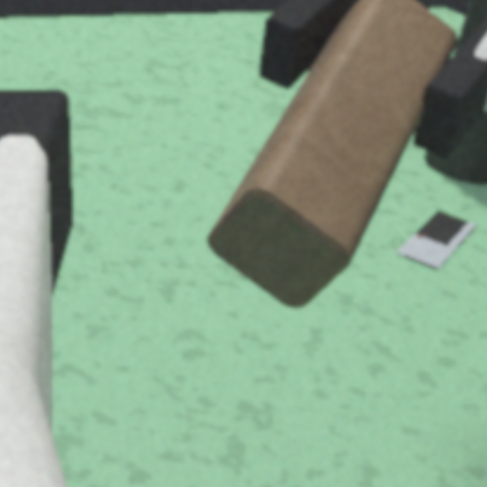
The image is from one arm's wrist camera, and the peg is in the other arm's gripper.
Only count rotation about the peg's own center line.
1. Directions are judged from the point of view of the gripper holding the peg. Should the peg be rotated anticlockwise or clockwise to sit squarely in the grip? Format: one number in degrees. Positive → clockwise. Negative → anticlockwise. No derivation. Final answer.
+25.3

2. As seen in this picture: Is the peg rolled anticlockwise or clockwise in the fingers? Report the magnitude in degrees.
25.3° clockwise

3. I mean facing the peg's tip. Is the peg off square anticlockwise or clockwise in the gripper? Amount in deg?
25.3° clockwise

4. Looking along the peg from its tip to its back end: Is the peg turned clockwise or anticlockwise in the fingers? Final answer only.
Clockwise
